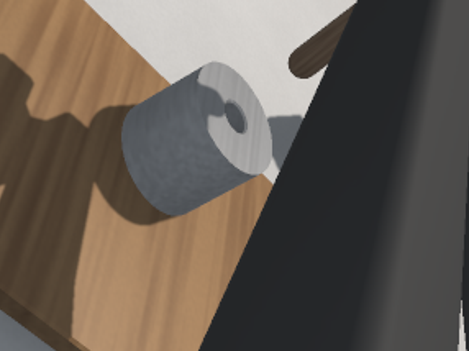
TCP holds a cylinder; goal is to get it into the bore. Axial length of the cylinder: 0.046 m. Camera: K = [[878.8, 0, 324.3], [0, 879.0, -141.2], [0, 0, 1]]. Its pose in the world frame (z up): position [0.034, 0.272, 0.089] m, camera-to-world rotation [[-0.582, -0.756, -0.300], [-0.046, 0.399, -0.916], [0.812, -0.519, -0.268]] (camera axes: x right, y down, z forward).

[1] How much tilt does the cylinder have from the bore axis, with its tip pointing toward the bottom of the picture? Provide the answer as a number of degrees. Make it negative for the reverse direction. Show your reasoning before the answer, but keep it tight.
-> Tip at (292, 71)
10 mm back along its center line: (344, 32)
If it were straight, that would be at (347, 40)
The difference has a component of 9.0 px toward the top of the picture
At about 7.05 px/mm, that's 9.0 / 7.05 = 1.3 mm
Its back end leans asin(1.3 / 10) = 7° that way, so its tip points toward the bottom of the picture
Final answer: +7
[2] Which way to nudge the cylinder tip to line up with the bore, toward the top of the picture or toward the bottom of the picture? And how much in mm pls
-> 1.7 mm down
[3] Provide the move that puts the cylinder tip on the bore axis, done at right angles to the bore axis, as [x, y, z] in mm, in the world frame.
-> [-0.1, 3.1, 0.0]
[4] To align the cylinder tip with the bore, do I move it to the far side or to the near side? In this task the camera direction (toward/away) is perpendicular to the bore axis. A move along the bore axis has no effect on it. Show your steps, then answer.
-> Tip at (292, 71), bore at (236, 116)
Gap along the axis ≈ 10.0 mm
Pushed straight in, it lands at (238, 102)
Its miss has a component of 8.6 px to the far side
Scale that way ≈ 3.28 px/mm
Offset = 8.6 / 3.28 = 2.6 mm
Final answer: near side
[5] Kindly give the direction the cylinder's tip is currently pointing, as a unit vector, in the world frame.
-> [-0.08, 0.11, -0.99]
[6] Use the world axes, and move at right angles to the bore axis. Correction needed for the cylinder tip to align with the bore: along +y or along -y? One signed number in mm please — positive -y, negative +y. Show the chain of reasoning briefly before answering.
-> Move toward the bottom of the picture ≈ 1.7 mm, along [-0.87, 0.50, 0.00]
Move to the far side ≈ -2.6 mm, along [-0.50, -0.87, 0.00]
y: 1.7 × 0.5 + -2.6 × -0.87 = 3.1 mm
Final answer: -3.1
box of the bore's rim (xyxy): [225, 101, 246, 132]
